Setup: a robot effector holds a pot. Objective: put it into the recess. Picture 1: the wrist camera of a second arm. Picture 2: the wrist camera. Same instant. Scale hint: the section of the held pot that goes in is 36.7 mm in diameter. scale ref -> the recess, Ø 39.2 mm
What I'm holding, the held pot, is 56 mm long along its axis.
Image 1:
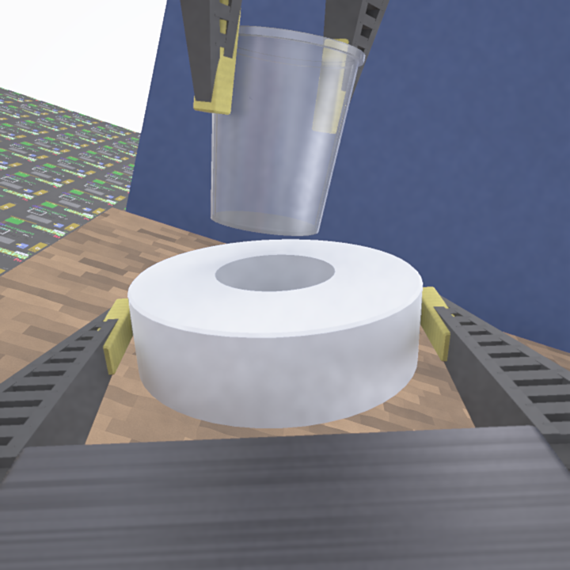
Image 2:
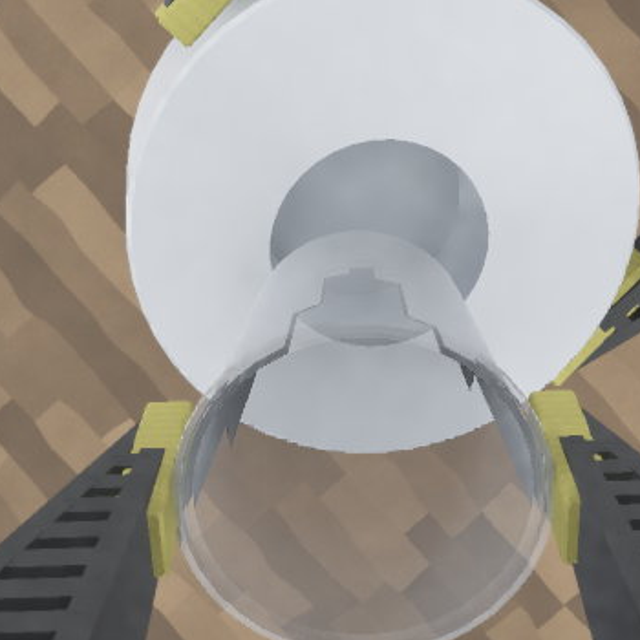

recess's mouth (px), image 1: (275,271)
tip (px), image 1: (265,223)
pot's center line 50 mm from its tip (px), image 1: (284,65)
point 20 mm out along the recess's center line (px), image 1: (272,210)
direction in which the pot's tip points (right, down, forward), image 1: [-0.14, 0.95, 0.28]
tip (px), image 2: (359,334)
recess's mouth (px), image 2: (380,247)
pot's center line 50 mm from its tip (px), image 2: (363,480)
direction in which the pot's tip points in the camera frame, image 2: [-0.03, -0.40, 0.91]
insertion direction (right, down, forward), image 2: [-0.18, -0.47, 0.86]
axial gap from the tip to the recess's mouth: 13 mm
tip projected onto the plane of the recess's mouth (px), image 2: (347,300)
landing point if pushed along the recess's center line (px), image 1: (266,261)
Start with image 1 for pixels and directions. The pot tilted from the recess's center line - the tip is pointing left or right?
left
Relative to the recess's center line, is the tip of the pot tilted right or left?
left
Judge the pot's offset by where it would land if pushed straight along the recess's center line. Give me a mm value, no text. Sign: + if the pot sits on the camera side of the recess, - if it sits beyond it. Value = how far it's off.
-11
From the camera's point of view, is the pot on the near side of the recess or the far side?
The far side.
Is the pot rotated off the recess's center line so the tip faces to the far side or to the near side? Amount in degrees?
near side, 3 deg
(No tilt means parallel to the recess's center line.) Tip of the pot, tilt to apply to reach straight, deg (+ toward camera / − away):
-3°
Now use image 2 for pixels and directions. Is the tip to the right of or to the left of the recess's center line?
left
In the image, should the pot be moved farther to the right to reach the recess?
Yes
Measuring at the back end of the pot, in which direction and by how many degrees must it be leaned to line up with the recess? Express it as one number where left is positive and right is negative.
-6°
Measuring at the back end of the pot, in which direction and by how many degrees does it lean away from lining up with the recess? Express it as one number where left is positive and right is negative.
+6°
